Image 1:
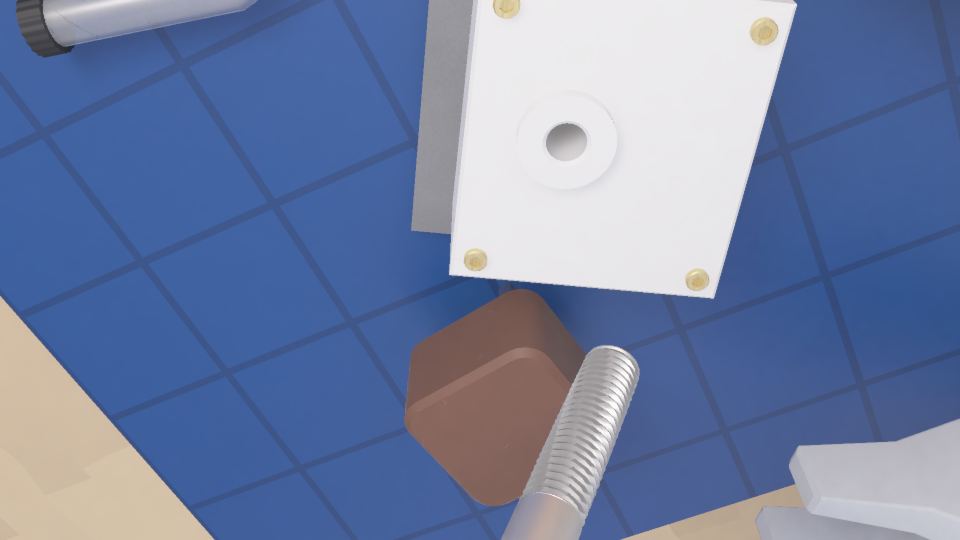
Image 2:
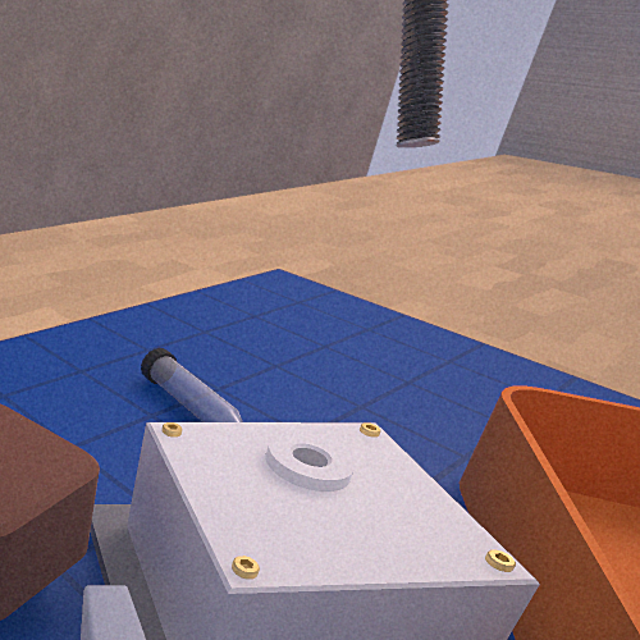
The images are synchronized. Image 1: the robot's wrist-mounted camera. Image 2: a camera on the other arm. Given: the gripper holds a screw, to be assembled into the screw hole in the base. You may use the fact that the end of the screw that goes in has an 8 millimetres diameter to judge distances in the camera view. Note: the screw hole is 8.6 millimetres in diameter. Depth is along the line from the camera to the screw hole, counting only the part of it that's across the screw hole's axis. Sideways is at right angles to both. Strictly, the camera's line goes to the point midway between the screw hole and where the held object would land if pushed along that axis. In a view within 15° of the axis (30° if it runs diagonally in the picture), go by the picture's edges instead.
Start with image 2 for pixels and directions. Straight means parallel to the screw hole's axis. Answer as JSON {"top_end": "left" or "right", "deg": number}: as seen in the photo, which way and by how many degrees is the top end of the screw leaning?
{"top_end": "left", "deg": 14.5}
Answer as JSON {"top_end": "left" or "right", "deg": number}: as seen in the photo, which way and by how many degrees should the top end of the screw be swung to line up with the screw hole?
{"top_end": "right", "deg": 14.5}
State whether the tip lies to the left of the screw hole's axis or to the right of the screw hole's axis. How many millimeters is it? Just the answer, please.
right, 0.5 mm
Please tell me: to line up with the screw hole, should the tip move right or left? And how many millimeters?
left, 0.5 mm
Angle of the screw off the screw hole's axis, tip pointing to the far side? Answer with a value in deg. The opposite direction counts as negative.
-15.3
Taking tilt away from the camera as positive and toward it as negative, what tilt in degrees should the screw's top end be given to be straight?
-15.3°
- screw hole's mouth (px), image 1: (566, 144)
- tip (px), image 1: (612, 367)
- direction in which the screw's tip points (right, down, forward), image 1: [0.36, -0.50, 0.79]
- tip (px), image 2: (417, 144)
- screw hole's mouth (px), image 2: (311, 454)
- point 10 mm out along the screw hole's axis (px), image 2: (322, 421)
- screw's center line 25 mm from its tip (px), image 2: (425, 12)
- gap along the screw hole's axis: 76.1 mm
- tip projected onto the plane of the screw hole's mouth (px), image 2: (313, 454)
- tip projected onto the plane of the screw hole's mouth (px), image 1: (567, 140)
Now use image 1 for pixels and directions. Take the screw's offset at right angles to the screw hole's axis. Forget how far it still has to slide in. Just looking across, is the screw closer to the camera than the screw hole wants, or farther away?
closer
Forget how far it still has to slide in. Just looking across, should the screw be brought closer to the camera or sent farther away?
farther away
